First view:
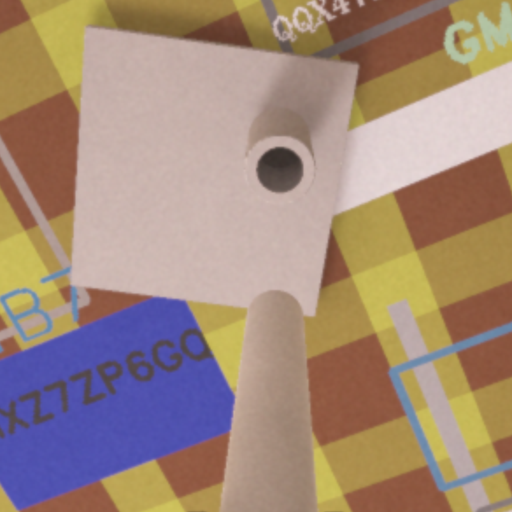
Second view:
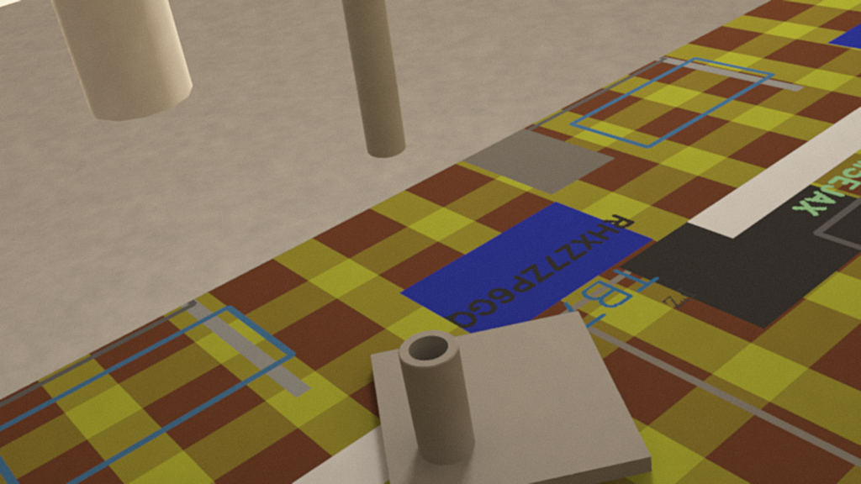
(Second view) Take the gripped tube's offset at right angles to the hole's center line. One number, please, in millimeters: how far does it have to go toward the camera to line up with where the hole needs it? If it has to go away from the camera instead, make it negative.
+15 mm
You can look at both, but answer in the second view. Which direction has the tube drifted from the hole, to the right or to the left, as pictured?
It has drifted to the left.
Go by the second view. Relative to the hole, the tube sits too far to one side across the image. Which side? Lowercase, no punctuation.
left
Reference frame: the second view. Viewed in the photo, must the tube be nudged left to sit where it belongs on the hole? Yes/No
No
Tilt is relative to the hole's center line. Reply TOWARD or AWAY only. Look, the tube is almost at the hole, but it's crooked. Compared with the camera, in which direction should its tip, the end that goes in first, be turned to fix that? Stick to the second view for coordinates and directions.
TOWARD
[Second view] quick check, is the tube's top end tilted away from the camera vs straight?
no
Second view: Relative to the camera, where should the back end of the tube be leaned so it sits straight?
Away from the camera
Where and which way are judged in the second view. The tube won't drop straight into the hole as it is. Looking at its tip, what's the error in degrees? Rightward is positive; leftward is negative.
-1.8°
